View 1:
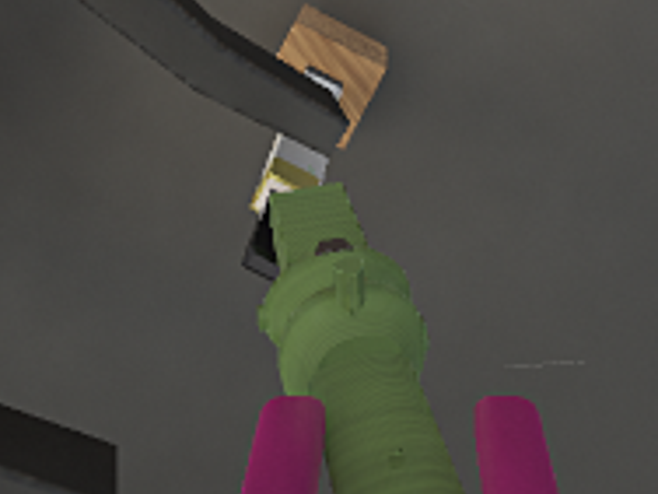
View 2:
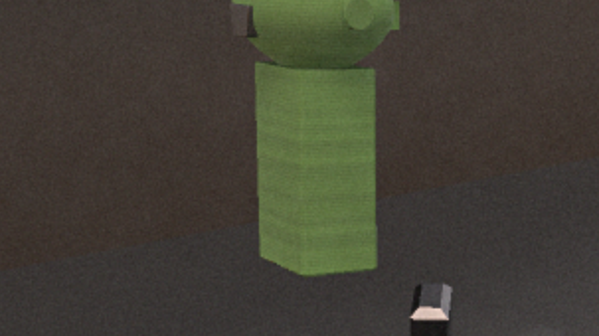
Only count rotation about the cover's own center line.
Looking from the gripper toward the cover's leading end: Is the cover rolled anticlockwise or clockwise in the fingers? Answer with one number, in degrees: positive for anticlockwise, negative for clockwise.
+3

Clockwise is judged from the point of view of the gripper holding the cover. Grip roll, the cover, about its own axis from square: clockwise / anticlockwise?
anticlockwise

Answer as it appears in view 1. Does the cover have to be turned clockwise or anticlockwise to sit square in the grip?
clockwise
